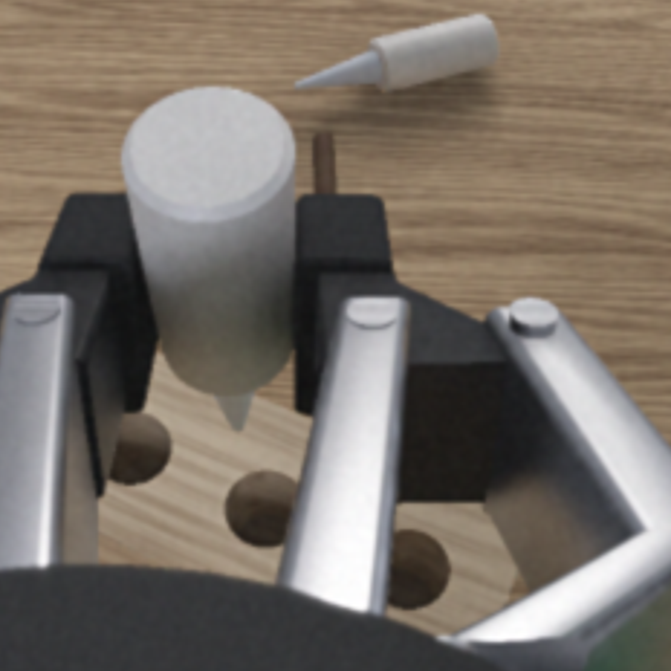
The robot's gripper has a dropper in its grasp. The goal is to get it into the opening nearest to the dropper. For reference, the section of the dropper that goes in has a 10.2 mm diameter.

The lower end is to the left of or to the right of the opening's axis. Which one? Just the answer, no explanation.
Left
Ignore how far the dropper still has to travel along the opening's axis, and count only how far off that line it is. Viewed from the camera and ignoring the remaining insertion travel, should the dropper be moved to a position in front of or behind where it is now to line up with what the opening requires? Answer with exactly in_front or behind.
behind
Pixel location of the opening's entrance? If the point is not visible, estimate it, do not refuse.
(266, 508)
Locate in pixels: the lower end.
(237, 425)
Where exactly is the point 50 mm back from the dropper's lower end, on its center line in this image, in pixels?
(216, 230)
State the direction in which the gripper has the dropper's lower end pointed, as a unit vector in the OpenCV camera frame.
[0.00, 0.57, 0.82]
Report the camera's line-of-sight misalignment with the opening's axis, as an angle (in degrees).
20 degrees
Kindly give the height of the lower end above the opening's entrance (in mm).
44.5 mm
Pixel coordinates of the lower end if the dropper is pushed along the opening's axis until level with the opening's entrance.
(249, 522)
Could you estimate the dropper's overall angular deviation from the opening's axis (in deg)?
0 degrees
